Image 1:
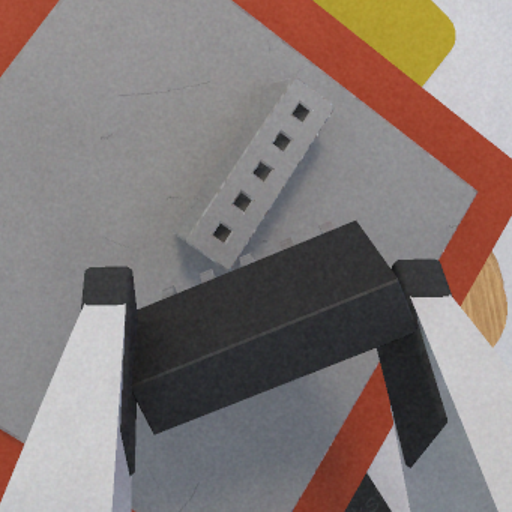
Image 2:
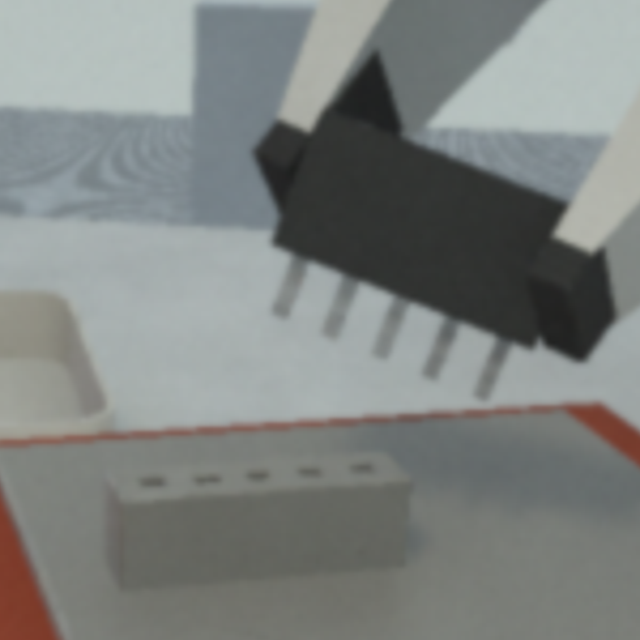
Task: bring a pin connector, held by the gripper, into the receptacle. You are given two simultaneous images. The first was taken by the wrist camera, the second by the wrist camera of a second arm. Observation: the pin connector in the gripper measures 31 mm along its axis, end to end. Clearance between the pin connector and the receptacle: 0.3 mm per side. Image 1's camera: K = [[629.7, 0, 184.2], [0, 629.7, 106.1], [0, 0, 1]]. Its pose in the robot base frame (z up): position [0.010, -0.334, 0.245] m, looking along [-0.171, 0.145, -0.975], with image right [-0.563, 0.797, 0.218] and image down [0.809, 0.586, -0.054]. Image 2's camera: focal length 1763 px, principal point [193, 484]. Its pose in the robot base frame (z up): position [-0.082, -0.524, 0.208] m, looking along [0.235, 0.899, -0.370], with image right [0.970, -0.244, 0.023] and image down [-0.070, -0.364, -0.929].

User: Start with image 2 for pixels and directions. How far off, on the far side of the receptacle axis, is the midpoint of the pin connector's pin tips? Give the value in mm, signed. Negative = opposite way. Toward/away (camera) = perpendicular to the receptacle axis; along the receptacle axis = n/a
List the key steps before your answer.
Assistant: Image 2: leading end at [378, 356], receptacle at [258, 474]
Image 1: leading end at [247, 260], receptacle at [263, 171]
Let g be the gap along the axis, d the offset away from image 2's camera, and s the offset to the right in image 2
s ≈ 16.7 mm
In image 2 it looks 17.9 mm out along the axis: 0.93 g + 0.36 d - 0.01 s = 17.9
In image 1 it looks 17.0 mm across the axis (down is positive): 0.72 d + 0.69 s = 17.0
Solving: g = 16.5 mm, d = 7.6 mm
=> 7.6
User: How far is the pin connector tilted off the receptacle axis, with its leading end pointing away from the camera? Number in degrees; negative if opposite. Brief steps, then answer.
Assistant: If it were straight, the pin connector would be seen about 73° from end-on
It's seen about 81° from end-on
Its tail end leans 81 - 73 = 8° further from the camera, so its leading end points nearer to the camera
=> -8
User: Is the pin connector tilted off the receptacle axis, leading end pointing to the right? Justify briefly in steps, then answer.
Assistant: Leading end at [378, 356]
30 mm back along its center line: [456, 163]
If it were straight, that would be at [391, 153]
The difference has a component of 67.2 px to the right
At about 7.09 px/mm, that's 67.2 / 7.09 = 9.5 mm
Its tail end leans asin(9.5 / 30) = 18° that way, so its leading end points to the left
=> no
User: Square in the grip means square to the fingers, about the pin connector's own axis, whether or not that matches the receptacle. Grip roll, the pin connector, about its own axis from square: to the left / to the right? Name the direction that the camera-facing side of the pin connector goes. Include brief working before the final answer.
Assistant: Across its leading end, its midline runs from [271, 313] to [487, 401]
Square in the fingers, that would run from [287, 311] to [475, 404]
So it's rolled about 23° to the right
=> right
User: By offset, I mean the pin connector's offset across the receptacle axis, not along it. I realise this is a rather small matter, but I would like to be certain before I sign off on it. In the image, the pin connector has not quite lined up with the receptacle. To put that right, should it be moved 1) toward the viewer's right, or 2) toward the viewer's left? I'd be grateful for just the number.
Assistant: 2
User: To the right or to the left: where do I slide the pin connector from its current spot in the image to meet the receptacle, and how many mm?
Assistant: To the left, 16.7 mm
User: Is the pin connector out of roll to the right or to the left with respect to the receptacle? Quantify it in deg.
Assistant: left, 29°
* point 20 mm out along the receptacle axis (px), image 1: [299, 176]
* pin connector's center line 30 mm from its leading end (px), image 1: [272, 357]
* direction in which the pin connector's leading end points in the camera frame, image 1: [-0.02, -0.22, 0.97]
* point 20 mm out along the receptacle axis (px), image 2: [263, 344]
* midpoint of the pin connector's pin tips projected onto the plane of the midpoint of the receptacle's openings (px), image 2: [371, 461]
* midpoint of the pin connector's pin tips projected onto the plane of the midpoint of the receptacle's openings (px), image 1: [223, 246]
